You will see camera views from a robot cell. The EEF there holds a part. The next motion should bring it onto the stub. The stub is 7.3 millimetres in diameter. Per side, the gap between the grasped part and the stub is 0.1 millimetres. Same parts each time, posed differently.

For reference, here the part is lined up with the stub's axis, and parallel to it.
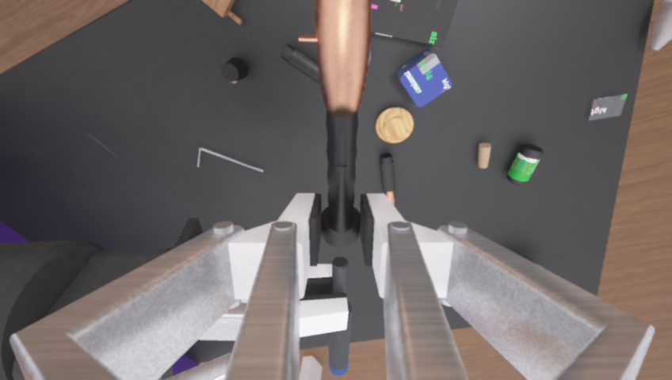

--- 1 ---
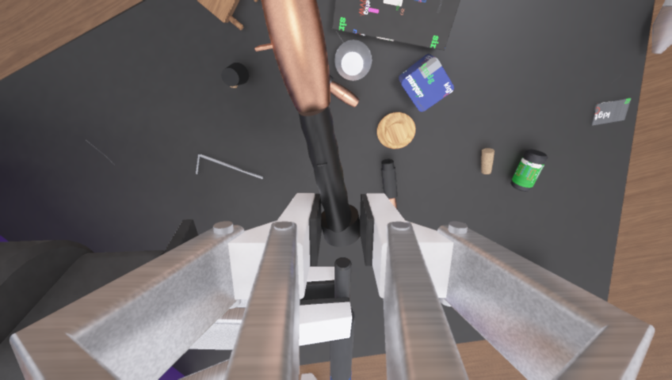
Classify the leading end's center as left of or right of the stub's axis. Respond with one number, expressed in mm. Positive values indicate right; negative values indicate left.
-0.3

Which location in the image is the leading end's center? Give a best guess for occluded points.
(342, 233)

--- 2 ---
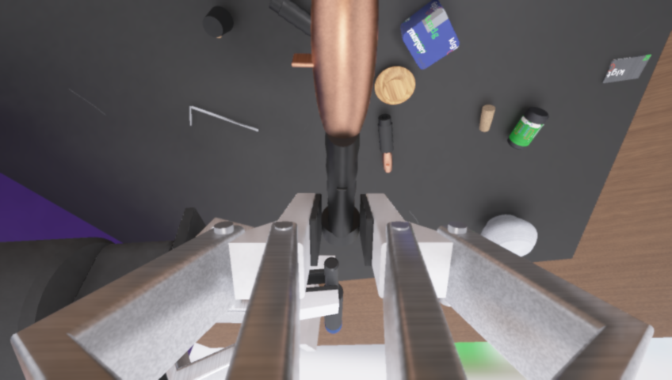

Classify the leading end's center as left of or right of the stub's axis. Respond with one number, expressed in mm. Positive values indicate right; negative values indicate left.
4.1

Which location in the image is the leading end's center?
(340, 230)
